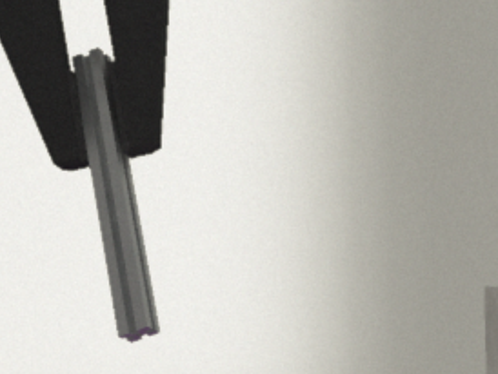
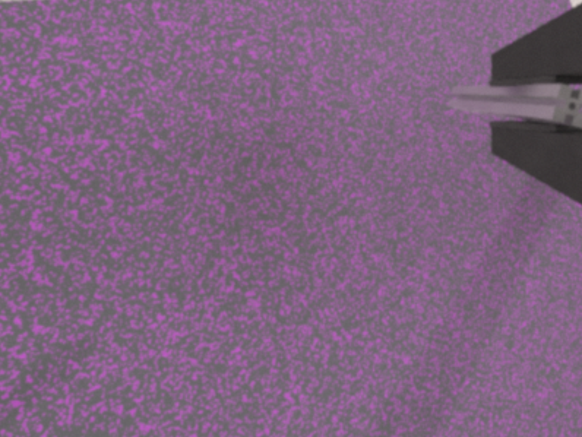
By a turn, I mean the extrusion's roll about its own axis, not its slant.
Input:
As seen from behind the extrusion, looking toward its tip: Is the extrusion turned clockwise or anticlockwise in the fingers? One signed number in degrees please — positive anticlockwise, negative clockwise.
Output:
-15
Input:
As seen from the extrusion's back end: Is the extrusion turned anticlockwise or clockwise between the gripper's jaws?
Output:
clockwise
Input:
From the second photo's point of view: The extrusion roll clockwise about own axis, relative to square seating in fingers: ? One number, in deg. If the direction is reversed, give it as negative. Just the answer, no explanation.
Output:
+15
